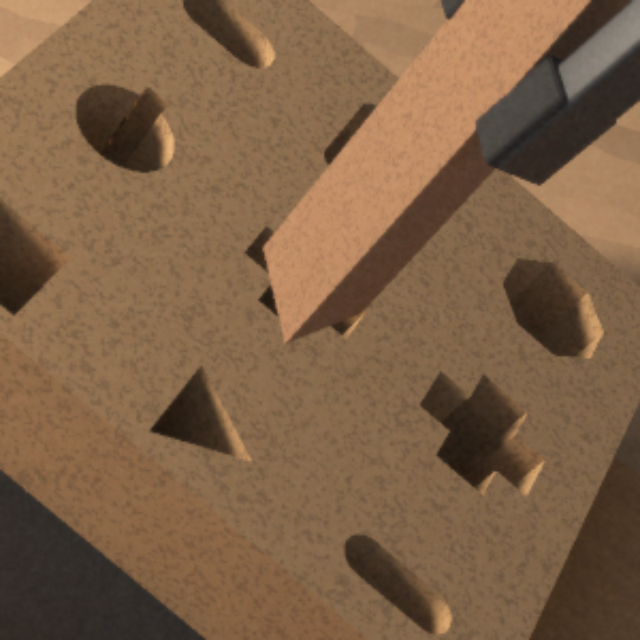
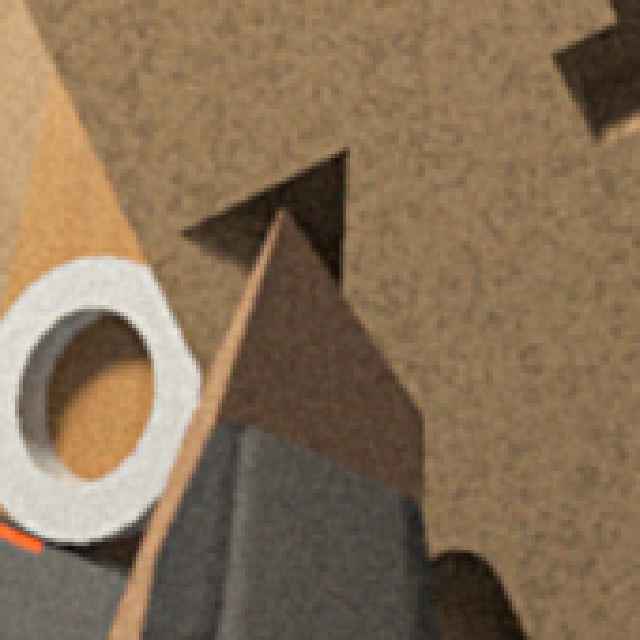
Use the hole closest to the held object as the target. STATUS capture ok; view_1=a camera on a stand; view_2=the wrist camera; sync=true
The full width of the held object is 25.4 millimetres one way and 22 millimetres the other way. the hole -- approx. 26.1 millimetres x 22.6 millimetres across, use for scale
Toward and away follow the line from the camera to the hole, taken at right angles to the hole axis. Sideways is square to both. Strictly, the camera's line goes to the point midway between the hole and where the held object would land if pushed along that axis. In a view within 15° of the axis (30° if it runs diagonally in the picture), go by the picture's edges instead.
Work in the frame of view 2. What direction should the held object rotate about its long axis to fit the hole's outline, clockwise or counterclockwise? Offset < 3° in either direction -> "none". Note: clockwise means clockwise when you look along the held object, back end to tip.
Clockwise
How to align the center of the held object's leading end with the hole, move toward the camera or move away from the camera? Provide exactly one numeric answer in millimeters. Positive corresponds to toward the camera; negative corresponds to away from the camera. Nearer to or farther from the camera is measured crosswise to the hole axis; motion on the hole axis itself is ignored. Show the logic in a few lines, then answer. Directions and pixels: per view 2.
View 2: tip at (297, 348), hole at (288, 242)
View 1: tip at (301, 303), hole at (201, 418)
Let g be the gap along the axis, d the offset away from view 2's camera, and s the offset to the right in view 2
s ≈ 4.8 mm
In view 2 it looks 9.1 mm out along the axis: 0.37 g + 0.93 d - 0.03 s = 9.1
In view 1 it looks 31.9 mm out along the axis: 0.69 g - 0.49 d + 0.54 s = 31.9
Solving: g = 38.6 mm, d = -5.4 mm
=> -5.4
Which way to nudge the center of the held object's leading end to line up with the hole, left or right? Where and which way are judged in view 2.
Left
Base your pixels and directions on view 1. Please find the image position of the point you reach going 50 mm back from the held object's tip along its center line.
(441, 143)
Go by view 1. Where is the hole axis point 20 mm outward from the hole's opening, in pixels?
(244, 371)
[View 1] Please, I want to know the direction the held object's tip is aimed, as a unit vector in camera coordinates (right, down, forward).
[-0.46, 0.50, 0.73]
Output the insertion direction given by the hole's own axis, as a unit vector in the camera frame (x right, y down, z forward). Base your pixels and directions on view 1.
[-0.45, 0.46, 0.76]
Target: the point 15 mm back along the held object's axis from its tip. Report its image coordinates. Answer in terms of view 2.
(282, 415)
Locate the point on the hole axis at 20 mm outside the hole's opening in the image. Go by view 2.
(265, 307)
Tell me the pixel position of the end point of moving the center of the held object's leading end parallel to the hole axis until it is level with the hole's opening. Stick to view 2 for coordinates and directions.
(336, 214)
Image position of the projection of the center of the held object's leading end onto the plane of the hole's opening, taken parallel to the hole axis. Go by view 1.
(214, 398)
